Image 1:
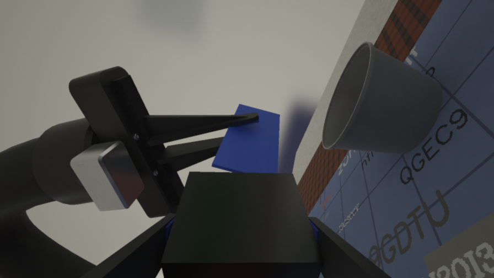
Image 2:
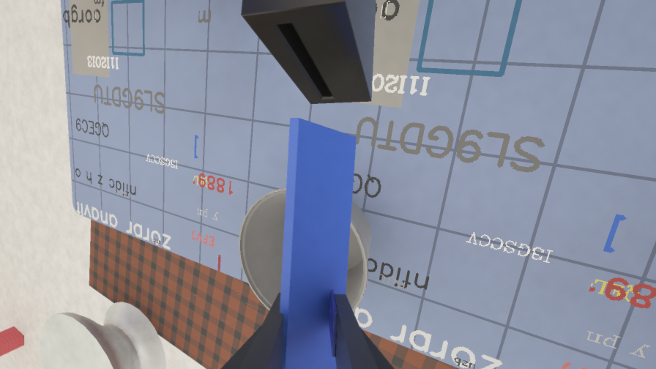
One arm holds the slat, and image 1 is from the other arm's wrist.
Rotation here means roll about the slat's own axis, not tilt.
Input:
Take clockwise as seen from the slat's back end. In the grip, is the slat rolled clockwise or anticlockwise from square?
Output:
Anticlockwise
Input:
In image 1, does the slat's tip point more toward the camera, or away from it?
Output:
Toward
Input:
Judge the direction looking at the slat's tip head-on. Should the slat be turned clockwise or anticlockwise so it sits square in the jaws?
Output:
Anticlockwise
